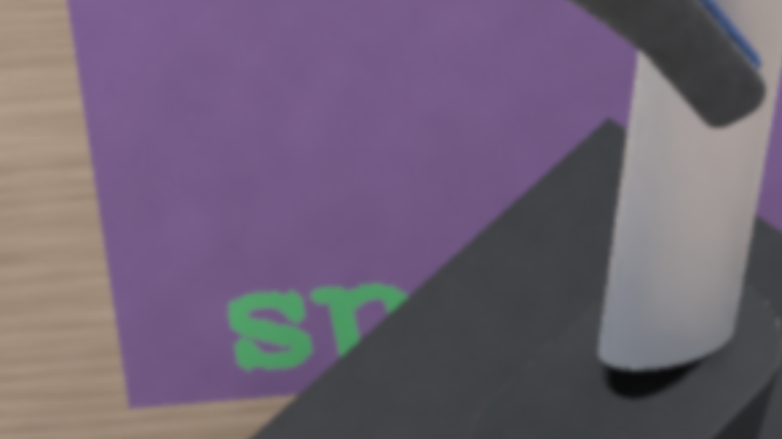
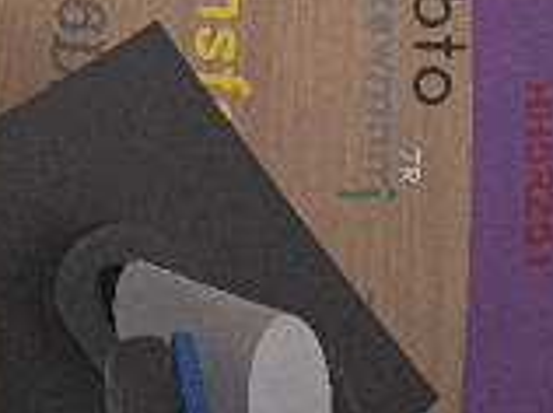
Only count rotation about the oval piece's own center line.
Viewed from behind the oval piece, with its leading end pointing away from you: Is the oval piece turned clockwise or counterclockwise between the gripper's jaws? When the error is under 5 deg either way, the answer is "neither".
counterclockwise
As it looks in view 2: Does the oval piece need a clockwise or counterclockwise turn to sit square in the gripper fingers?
clockwise
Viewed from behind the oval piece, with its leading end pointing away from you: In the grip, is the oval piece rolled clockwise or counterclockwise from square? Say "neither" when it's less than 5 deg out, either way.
counterclockwise
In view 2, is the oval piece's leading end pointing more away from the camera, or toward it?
away
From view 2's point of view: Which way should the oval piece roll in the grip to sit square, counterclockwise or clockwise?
clockwise
